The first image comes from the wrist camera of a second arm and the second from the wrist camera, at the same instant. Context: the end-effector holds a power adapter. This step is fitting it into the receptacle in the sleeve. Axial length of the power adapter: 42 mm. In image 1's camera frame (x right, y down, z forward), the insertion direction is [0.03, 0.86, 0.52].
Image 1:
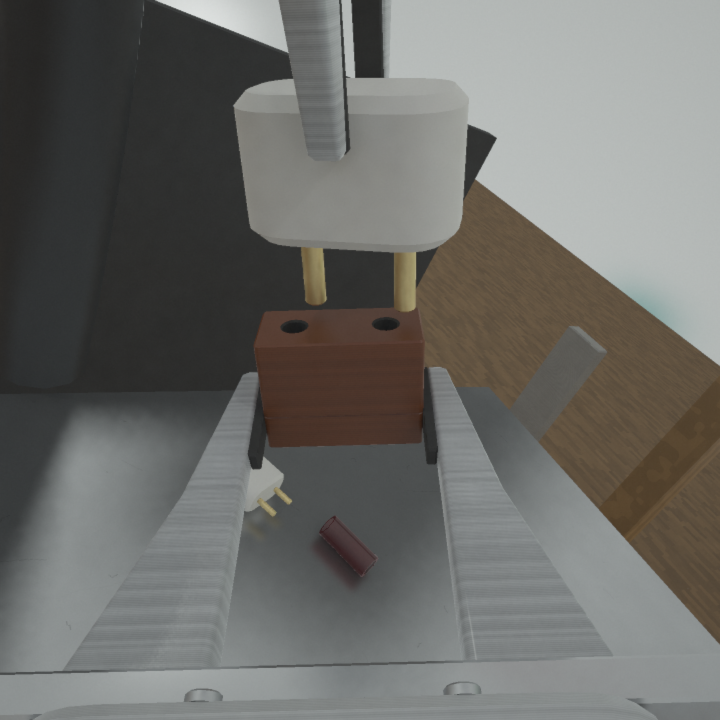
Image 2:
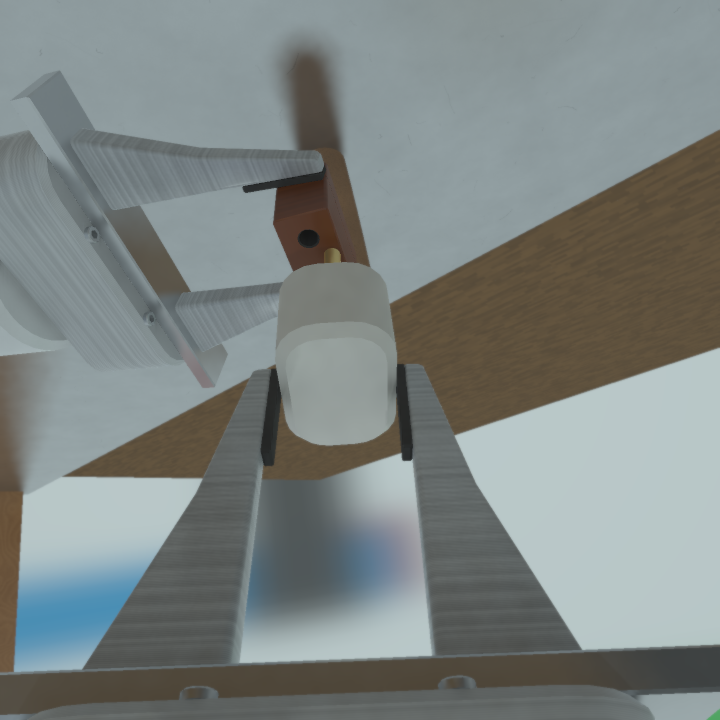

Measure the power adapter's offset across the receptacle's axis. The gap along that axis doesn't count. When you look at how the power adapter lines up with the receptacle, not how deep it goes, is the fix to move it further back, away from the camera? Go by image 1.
No
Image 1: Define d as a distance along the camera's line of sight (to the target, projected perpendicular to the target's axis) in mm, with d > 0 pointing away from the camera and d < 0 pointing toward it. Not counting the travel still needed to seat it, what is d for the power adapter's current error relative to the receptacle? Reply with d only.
2.8
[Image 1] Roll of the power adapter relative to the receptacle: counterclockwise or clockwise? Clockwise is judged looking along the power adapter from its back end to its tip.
clockwise
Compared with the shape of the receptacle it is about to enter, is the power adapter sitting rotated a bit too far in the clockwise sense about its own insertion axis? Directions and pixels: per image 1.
Yes
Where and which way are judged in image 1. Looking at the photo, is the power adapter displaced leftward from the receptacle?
No
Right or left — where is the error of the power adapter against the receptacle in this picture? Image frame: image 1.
Right
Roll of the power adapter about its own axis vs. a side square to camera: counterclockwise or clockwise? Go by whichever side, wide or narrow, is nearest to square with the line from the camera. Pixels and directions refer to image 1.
clockwise
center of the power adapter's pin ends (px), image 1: [359, 305]
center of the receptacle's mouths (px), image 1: [340, 325]
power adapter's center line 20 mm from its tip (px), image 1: [356, 212]
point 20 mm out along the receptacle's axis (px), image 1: [334, 233]
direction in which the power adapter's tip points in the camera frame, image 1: [0.02, 0.86, 0.52]
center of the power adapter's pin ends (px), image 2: [334, 282]
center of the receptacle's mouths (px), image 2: [319, 267]
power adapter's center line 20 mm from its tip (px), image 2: [336, 330]
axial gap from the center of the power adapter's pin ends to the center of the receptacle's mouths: 2.9 mm
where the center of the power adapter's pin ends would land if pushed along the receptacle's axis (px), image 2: [333, 276]
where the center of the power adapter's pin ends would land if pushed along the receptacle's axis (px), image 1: [360, 317]
